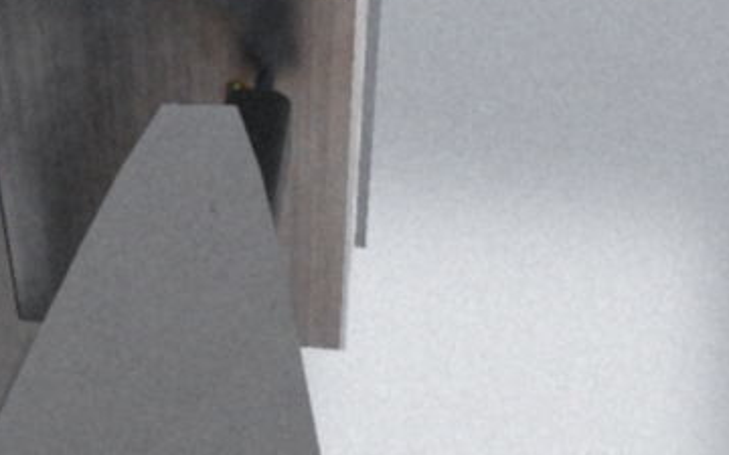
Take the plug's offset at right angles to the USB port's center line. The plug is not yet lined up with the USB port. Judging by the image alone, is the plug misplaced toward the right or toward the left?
Toward the right
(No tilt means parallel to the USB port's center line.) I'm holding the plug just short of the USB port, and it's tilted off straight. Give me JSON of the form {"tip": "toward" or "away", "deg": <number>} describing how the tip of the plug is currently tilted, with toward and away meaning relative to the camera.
{"tip": "away", "deg": 10}
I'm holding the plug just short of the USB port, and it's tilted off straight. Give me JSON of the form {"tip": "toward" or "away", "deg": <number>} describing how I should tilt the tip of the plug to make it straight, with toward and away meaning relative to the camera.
{"tip": "toward", "deg": 10}
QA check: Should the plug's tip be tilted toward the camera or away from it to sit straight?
The tip should be tilted 10° toward the camera.
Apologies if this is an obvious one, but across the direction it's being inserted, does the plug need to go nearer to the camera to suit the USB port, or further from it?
further
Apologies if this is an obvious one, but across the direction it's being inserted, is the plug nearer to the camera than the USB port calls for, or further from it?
nearer
